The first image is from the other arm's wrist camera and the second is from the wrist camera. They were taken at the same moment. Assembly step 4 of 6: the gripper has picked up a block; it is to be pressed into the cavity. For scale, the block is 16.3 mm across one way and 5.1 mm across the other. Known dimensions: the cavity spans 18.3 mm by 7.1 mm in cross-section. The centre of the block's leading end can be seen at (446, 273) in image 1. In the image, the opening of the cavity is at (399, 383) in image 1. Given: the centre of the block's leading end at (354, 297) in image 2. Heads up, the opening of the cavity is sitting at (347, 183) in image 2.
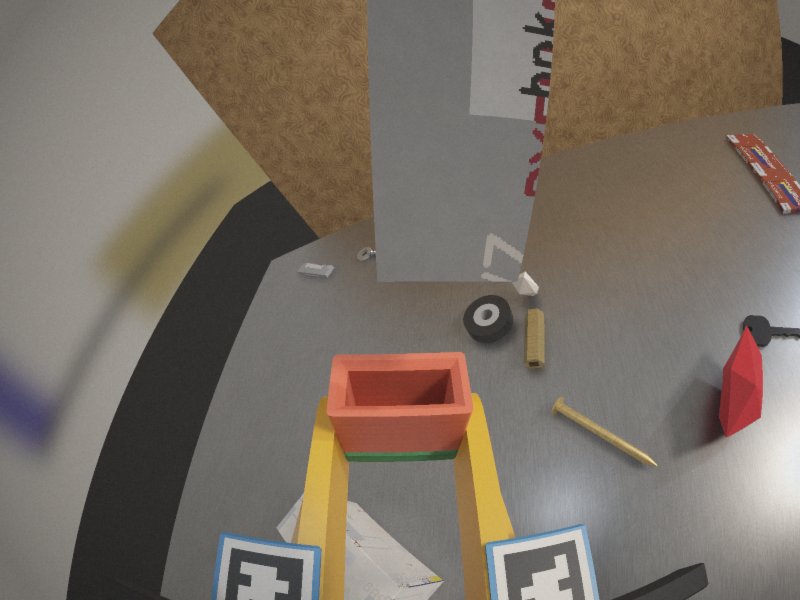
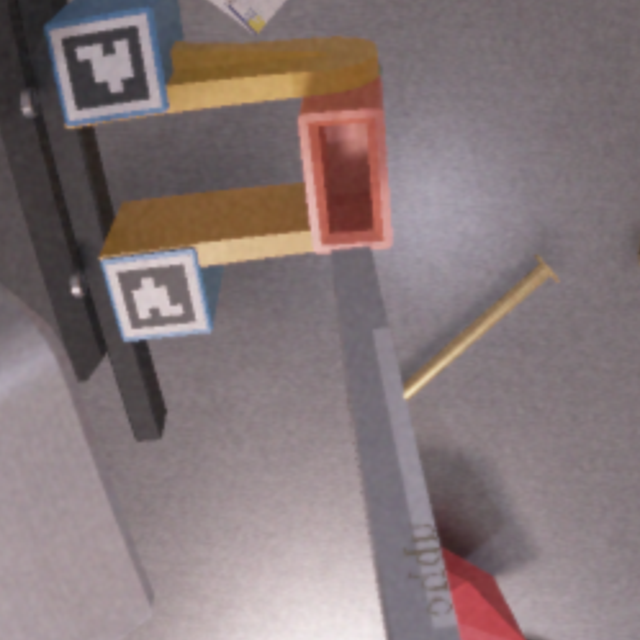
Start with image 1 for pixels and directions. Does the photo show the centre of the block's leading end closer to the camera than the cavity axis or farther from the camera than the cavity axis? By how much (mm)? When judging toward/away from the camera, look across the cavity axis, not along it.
farther, 1.3 mm

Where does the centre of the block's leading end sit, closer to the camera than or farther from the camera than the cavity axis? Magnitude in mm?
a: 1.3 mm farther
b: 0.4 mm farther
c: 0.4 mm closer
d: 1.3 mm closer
a

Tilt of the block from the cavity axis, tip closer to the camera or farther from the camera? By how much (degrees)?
closer, 6°

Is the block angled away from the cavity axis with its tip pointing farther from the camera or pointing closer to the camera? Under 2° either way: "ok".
closer

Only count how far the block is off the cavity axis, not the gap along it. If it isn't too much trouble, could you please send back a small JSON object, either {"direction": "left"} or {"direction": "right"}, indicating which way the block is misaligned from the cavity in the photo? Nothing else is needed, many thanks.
{"direction": "right"}

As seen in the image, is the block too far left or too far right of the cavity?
Too far right
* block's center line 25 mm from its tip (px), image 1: (459, 52)
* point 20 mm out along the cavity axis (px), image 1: (397, 295)
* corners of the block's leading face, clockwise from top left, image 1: (385, 266), (501, 266), (509, 282), (384, 283)
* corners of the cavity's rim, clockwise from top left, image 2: (317, 130), (366, 126), (374, 234), (329, 237)
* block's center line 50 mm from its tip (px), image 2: (410, 601)
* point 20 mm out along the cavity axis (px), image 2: (345, 249)
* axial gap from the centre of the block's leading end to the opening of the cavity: 22.7 mm
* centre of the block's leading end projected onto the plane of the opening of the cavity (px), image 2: (354, 217)
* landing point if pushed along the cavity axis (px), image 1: (434, 378)

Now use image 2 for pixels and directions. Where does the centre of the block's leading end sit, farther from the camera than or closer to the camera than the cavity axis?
farther

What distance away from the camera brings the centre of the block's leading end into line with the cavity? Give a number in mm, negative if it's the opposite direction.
-5.9
